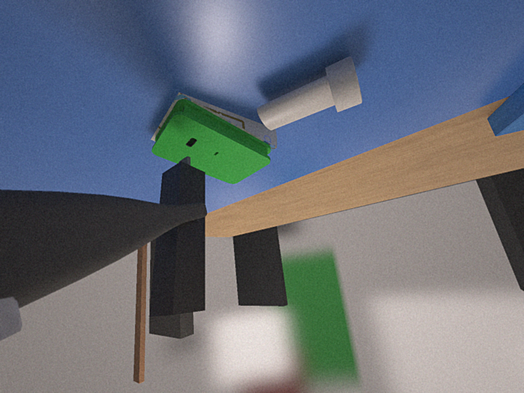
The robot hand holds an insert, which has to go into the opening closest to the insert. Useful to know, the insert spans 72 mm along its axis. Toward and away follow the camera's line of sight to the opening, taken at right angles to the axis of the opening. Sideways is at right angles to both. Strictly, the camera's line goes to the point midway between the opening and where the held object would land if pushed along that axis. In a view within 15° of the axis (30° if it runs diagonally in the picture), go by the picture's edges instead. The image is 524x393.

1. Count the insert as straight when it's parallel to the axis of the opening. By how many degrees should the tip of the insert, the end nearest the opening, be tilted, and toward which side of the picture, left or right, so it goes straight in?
8° to the right
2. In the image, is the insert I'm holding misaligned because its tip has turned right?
No
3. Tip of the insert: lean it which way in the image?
Right
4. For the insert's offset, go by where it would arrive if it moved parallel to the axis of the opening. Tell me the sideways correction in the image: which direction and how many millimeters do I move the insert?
Right, 1.4 mm
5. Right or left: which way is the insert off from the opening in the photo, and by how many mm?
Left, 1.4 mm
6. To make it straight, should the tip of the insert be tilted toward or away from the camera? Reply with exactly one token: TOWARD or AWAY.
TOWARD
